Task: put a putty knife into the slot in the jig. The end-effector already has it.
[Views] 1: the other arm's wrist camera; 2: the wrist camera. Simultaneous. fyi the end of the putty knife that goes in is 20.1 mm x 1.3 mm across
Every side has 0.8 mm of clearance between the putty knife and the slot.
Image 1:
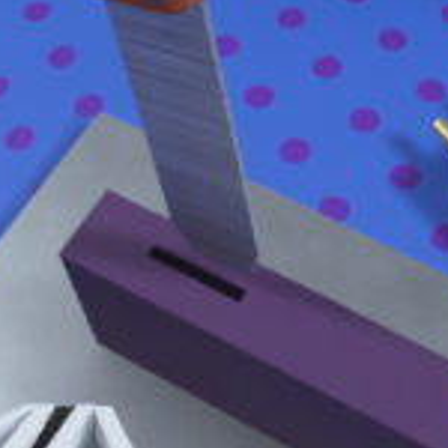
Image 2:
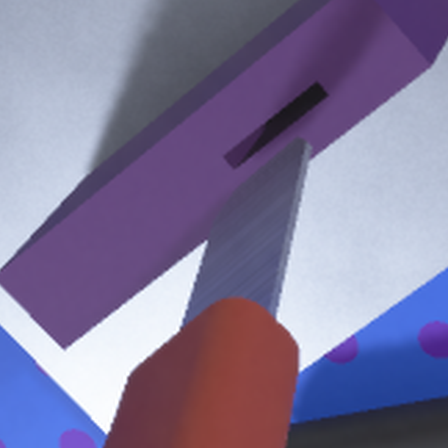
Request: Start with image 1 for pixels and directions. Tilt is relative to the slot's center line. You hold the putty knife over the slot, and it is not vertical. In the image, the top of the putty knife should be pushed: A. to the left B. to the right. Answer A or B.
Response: B
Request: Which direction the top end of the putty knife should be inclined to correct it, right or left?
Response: It should be inclined to the right.
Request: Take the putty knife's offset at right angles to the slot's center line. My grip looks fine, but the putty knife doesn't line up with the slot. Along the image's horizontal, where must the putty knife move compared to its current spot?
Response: To the left of it.
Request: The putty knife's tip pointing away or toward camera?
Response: toward
